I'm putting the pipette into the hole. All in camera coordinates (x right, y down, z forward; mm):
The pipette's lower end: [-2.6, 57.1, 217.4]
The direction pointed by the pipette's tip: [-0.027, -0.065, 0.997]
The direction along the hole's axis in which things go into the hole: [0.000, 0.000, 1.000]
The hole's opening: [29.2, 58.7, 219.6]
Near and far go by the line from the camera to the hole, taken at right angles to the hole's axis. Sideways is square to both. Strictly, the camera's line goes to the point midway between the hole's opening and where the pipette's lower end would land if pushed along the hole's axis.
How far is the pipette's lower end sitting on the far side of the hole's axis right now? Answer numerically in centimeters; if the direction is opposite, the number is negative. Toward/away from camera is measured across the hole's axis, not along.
-0.88
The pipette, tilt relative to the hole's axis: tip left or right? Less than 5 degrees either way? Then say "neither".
neither
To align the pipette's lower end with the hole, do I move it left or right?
right
